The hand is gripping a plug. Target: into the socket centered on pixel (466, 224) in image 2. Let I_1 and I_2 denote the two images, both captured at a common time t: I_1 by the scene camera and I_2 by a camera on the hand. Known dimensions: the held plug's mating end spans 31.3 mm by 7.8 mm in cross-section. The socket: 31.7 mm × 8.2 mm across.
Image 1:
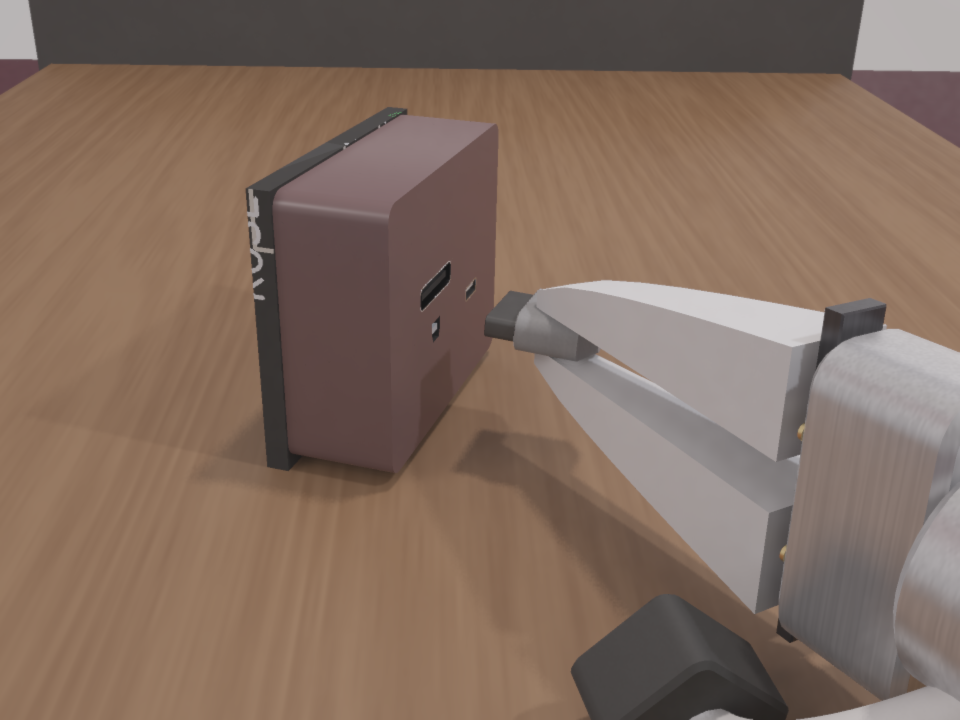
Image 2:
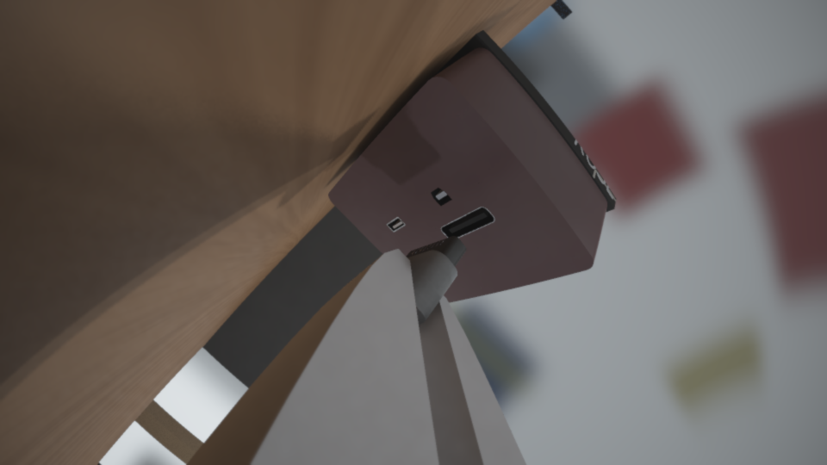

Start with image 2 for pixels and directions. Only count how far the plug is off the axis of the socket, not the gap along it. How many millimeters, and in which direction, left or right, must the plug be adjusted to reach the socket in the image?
4.1 mm, right

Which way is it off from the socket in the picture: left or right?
Left

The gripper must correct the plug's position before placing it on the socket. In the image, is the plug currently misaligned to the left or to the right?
To the left

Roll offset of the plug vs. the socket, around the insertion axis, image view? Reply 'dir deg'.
cw 4

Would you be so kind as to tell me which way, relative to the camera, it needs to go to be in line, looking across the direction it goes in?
Away from the camera

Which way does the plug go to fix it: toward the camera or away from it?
Away from the camera, 4.9 mm.

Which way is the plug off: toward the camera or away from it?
Toward the camera, 4.9 mm.

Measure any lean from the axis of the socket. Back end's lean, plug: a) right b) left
b

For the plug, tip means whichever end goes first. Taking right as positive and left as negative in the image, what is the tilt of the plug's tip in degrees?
2°

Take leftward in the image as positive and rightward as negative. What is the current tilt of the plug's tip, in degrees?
-2°
